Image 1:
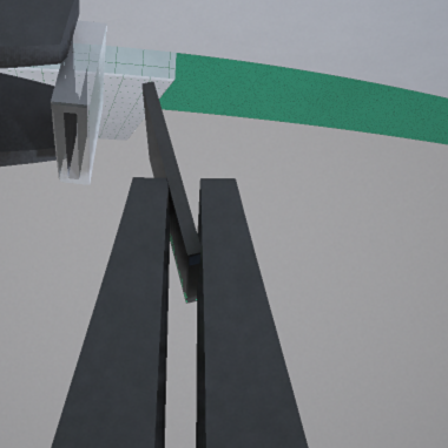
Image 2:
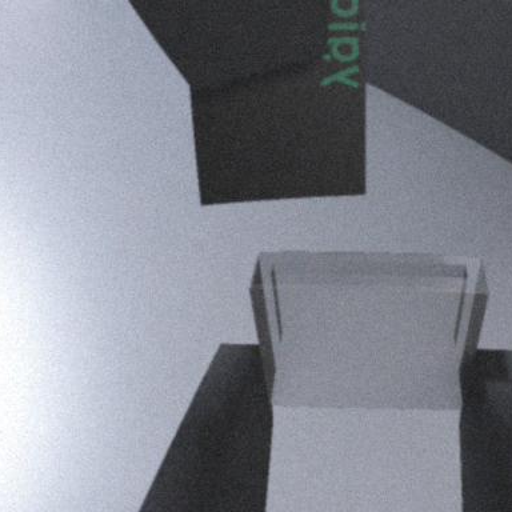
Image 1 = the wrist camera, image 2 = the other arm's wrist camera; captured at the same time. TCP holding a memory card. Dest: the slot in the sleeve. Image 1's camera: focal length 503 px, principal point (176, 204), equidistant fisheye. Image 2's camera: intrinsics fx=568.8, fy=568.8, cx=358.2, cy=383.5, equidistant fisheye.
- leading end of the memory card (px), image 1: (151, 123)
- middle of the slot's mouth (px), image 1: (72, 149)
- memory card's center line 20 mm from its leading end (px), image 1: (175, 216)
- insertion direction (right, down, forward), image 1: [0.05, -0.87, 0.48]
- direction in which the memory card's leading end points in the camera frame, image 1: [-0.23, -0.86, 0.45]
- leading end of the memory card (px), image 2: (283, 197)
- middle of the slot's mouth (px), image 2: (369, 268)
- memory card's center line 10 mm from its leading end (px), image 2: (279, 131)
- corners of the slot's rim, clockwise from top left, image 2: (273, 261), (465, 265), (468, 278), (270, 273)
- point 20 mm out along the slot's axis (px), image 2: (372, 120)
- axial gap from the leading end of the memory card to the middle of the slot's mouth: 1 mm
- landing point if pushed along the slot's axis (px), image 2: (283, 202)
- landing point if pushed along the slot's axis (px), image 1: (151, 120)

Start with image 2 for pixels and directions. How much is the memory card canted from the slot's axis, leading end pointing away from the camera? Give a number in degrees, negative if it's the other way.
-16

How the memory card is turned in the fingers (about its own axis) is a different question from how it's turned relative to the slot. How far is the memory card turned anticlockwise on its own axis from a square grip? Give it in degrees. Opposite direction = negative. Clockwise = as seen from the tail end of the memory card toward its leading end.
0

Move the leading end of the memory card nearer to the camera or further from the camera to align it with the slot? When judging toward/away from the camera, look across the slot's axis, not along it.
nearer

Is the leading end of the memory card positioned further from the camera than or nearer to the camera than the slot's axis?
further

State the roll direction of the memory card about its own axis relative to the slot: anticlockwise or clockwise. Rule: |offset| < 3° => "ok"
anticlockwise
